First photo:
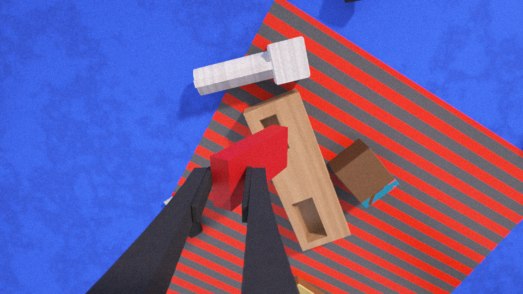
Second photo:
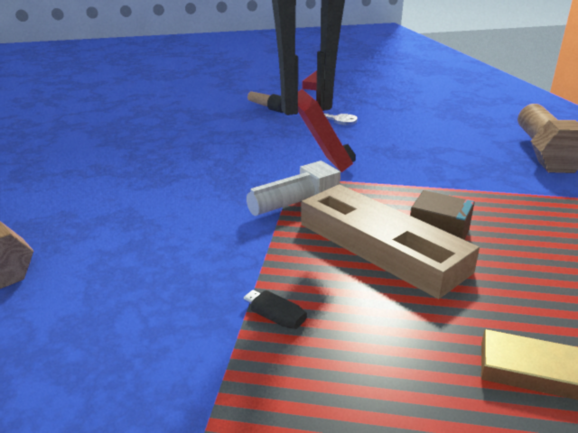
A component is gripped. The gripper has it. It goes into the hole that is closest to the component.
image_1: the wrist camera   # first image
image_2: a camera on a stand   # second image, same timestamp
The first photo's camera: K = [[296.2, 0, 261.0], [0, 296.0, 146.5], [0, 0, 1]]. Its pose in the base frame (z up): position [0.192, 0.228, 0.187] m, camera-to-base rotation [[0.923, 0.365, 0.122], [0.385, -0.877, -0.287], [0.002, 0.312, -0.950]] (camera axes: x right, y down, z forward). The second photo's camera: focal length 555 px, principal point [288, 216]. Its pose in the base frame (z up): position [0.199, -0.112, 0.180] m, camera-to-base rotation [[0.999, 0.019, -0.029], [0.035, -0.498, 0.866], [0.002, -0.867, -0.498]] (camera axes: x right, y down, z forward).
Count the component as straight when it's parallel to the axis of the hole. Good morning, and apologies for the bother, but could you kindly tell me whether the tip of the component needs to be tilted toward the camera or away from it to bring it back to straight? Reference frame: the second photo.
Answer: Toward
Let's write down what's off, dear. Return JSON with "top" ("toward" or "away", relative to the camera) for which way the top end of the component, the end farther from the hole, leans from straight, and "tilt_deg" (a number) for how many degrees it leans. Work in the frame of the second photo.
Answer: {"top": "toward", "tilt_deg": 18}
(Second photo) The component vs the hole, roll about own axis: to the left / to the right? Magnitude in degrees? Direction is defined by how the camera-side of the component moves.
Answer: Left, 22°
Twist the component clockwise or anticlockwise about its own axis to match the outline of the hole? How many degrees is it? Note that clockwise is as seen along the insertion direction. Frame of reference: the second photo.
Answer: Anticlockwise, 22°
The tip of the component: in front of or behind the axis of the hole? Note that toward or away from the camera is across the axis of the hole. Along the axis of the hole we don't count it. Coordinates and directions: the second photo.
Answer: Behind
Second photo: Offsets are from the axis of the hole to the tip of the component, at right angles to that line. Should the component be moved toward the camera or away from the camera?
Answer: toward the camera
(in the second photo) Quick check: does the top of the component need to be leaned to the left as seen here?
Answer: No.
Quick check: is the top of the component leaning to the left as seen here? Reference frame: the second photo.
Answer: Yes.
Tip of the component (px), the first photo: [279, 145]
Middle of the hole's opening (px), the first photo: [274, 134]
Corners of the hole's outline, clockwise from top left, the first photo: [259, 120], [275, 114], [289, 148], [273, 154]
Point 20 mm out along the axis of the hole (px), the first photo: [276, 145]
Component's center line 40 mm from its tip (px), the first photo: [232, 176]
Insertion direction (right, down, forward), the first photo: [0.00, -0.31, 0.95]
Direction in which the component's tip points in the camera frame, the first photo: [0.52, -0.31, 0.80]
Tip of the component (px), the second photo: [339, 160]
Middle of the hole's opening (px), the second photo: [336, 204]
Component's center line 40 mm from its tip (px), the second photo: [309, 109]
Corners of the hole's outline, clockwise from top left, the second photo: [318, 201], [329, 195], [356, 208], [345, 214]
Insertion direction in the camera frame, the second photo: [0.00, 0.87, 0.50]
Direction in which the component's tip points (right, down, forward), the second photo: [0.47, 0.63, 0.62]
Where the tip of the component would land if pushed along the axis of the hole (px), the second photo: [337, 202]
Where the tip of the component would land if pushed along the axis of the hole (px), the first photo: [277, 131]
